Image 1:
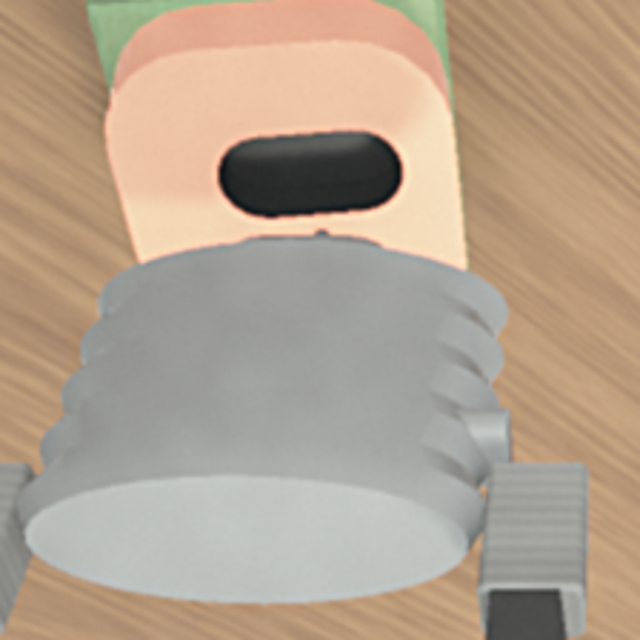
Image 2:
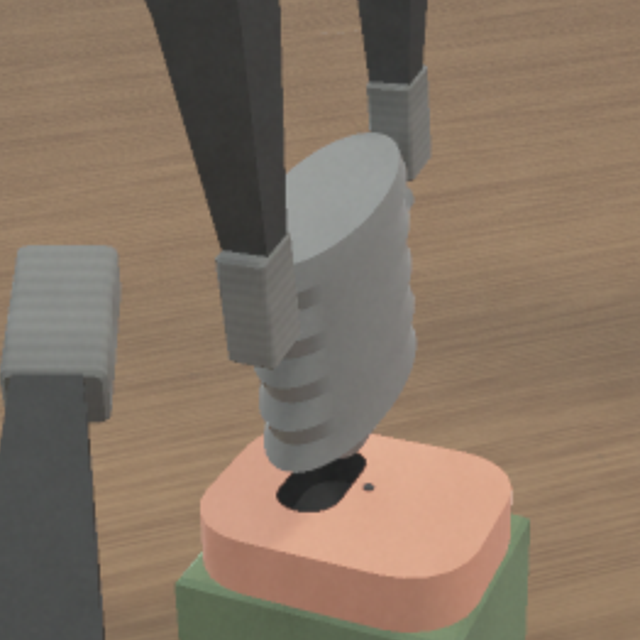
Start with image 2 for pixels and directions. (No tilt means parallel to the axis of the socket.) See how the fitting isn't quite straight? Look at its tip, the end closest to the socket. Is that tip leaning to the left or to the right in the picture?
Right
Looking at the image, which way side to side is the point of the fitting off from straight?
Right
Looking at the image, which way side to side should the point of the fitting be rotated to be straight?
Left
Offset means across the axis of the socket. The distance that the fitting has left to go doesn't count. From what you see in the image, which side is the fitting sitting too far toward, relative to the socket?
The right
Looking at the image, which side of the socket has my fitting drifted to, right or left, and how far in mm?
Right, 4 mm
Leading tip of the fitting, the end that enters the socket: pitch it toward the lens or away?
Toward the lens
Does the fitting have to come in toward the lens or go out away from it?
out
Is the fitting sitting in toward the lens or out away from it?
in
